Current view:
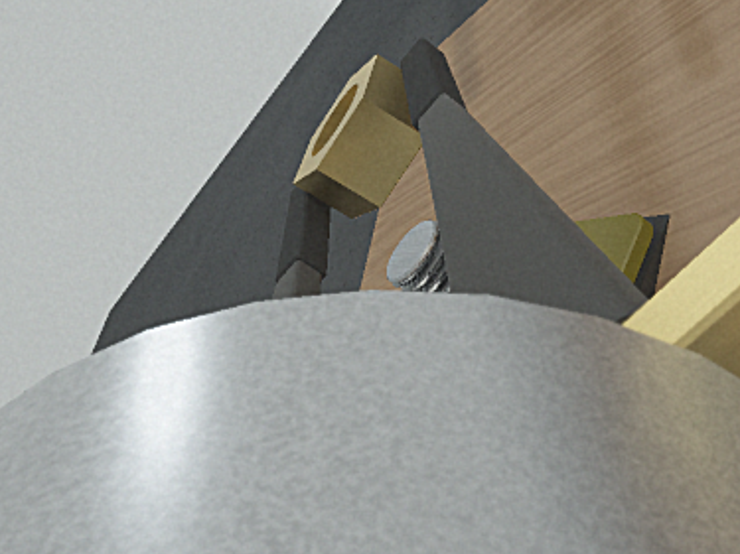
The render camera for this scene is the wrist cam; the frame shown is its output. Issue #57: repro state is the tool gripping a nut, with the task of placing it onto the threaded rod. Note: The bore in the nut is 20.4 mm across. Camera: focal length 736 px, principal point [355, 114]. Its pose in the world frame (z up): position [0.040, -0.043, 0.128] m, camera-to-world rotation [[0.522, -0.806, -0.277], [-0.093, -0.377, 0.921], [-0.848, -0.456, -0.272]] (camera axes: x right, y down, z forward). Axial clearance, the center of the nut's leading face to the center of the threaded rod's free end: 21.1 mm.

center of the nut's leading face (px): [394, 156]
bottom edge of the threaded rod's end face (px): [387, 277]
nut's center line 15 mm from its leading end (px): [341, 124]
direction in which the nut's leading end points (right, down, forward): [0.84, 0.52, 0.17]
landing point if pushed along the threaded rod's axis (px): [458, 208]
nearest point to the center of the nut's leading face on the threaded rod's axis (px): [346, 200]
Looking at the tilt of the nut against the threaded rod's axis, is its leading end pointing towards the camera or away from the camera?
towards
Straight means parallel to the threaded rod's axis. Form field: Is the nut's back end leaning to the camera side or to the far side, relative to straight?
The back end leans 2° to the far side.
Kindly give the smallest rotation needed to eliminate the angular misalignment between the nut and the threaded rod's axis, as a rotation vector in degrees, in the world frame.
[-1, 7, -1]
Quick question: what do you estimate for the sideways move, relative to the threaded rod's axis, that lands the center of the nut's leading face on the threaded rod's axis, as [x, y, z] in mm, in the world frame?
[-17.6, 4.4, 2.2]
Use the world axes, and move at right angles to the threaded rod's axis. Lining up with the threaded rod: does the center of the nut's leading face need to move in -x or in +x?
-x
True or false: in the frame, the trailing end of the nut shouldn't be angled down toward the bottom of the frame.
True
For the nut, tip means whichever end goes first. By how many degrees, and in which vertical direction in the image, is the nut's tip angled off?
7° up
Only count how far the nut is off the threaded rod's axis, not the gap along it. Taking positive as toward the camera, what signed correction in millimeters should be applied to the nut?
-9.4 mm
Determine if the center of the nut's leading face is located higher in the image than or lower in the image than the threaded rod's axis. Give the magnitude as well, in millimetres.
higher, 15.7 mm
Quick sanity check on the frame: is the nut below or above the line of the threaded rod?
Above
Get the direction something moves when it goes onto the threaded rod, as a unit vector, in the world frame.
[-0.15, -0.13, -0.98]
